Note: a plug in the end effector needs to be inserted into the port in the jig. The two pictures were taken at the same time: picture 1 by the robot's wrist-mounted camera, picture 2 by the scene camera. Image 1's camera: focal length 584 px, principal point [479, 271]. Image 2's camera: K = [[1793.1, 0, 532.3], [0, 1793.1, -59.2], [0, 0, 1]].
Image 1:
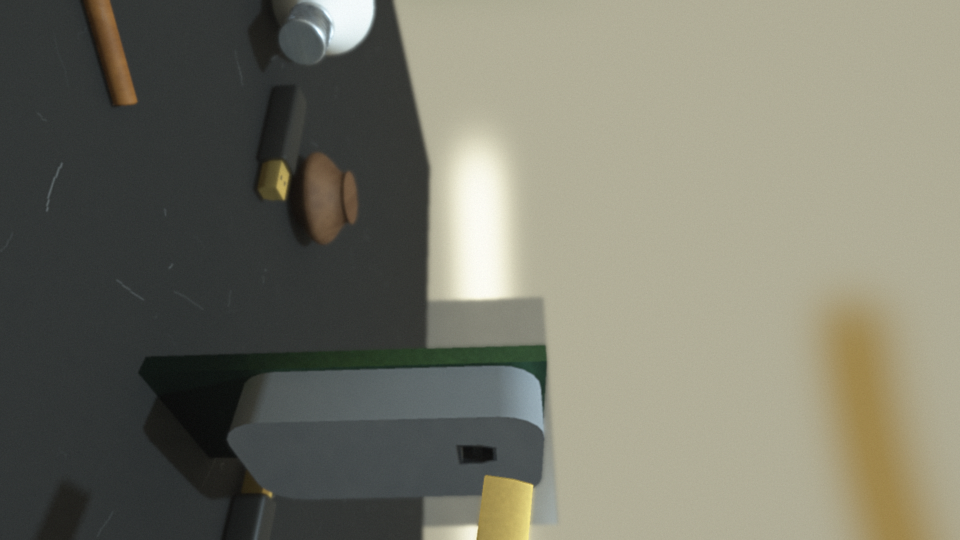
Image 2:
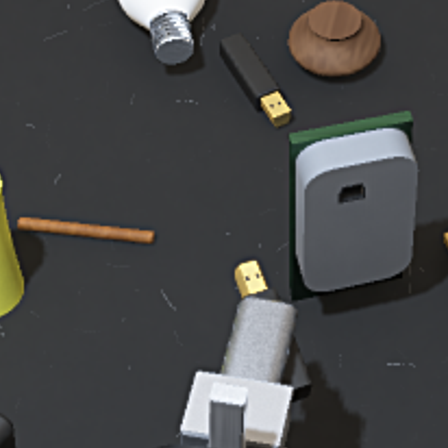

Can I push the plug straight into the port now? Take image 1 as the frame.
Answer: No. Swing the plug's rear end 8° right and 7° to the near side, pivoting on its tip. Turn it 3° counterclockwise, as seen from its rear end. Shift the plug 5.7 mm left and 43.3 mm to the far side. Then slide it straight in.
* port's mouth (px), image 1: [477, 454]
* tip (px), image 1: [508, 485]
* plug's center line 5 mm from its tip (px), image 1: [504, 520]
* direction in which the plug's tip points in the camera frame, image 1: [0.14, -0.79, 0.59]
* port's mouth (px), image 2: [352, 192]
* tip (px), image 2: [246, 267]
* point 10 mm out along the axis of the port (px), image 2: [359, 215]
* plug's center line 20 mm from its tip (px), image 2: [266, 319]
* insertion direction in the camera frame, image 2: [-0.31, -0.68, 0.66]
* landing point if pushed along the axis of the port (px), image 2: [230, 205]
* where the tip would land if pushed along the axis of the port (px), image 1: [503, 345]
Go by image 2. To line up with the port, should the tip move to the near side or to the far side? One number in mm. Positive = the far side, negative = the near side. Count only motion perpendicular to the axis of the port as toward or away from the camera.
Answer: 14.0
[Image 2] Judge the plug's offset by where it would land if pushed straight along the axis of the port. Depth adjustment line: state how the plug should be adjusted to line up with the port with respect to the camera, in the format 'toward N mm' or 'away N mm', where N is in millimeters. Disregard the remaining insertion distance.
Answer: away 14.0 mm
